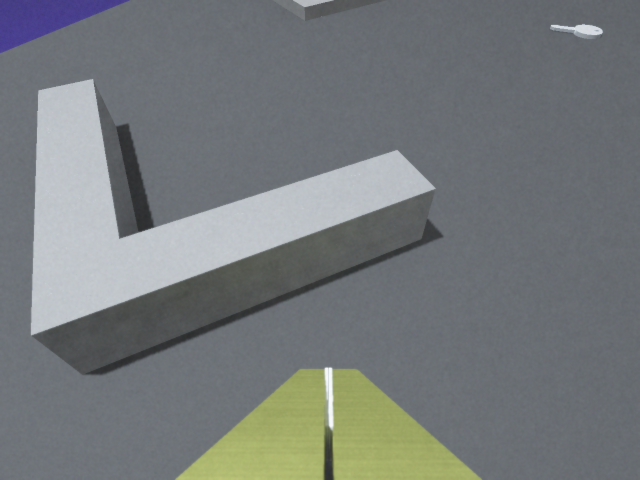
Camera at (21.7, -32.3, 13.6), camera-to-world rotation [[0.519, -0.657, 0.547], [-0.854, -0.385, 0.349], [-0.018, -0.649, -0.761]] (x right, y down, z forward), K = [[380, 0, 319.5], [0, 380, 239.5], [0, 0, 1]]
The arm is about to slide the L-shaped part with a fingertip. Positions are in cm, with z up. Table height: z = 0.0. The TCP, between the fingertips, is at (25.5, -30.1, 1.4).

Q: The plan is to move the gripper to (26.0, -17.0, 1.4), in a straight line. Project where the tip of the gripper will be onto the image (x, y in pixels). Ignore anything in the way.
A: (81, 222)

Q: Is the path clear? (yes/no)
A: no

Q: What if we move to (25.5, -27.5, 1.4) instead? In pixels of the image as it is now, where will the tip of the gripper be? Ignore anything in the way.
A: (264, 343)

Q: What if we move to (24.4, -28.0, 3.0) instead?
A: (247, 358)
